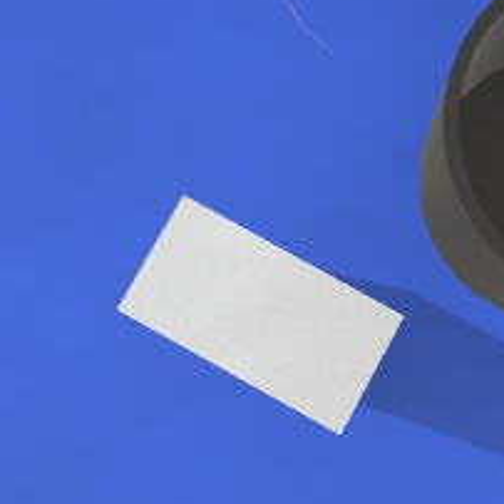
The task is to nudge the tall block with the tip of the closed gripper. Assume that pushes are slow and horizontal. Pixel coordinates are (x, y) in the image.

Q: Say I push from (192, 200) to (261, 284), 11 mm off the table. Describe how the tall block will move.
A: It slides along with almost no turn.
